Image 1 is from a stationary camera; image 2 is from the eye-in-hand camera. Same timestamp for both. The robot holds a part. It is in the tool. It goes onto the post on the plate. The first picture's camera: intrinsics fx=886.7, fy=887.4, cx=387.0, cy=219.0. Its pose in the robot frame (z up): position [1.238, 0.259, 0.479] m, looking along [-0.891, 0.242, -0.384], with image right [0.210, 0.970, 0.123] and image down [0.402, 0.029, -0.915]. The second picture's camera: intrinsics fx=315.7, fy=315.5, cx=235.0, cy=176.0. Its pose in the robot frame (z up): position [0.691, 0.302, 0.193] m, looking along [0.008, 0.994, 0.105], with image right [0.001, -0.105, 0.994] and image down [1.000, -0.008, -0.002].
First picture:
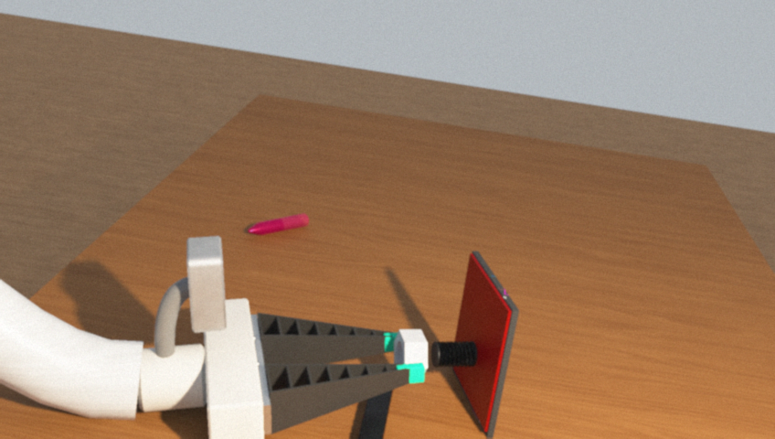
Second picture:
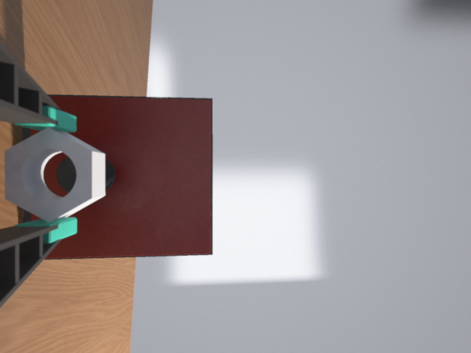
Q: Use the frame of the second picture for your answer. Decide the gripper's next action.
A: It's lined up and straight, so guide it straight on.
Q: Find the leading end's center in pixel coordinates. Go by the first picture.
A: [421, 354]
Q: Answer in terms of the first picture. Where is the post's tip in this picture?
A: [434, 354]
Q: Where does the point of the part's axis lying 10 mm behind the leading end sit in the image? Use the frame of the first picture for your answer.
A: [408, 354]
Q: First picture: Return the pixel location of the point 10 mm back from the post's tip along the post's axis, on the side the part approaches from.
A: [421, 354]
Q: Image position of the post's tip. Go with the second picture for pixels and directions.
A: [77, 174]
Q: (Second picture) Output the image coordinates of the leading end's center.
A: [67, 174]
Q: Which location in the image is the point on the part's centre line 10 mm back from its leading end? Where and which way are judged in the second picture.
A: [57, 174]
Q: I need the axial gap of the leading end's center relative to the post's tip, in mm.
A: 10.2
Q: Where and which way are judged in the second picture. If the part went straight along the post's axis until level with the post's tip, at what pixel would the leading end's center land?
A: [76, 174]
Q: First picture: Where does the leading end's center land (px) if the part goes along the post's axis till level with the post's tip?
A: [434, 354]
